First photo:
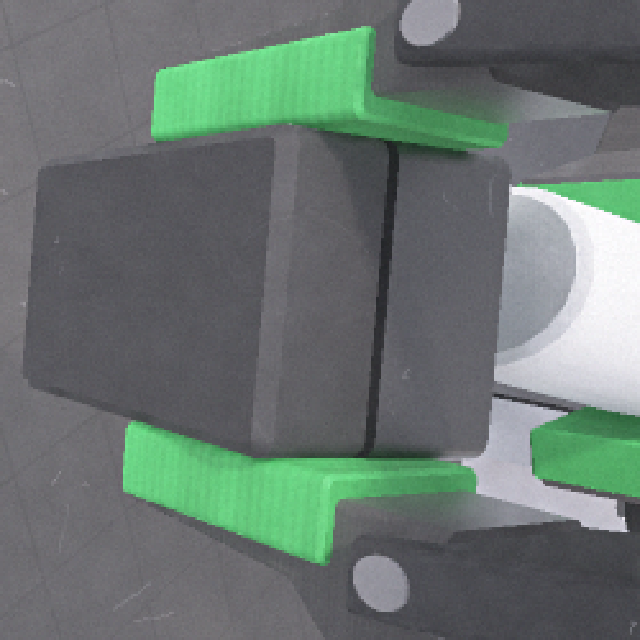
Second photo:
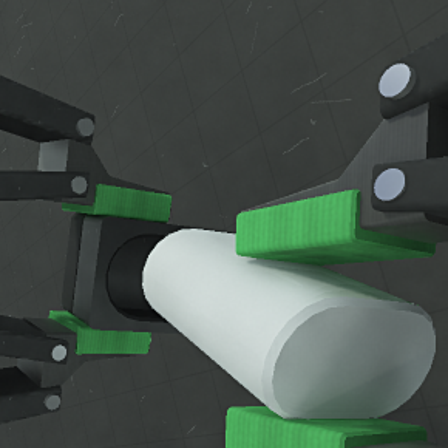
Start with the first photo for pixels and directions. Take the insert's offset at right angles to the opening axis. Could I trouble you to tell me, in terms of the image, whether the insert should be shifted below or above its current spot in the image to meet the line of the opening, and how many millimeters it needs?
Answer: Below, 4.5 mm
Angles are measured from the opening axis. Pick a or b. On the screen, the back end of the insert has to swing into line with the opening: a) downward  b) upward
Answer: b
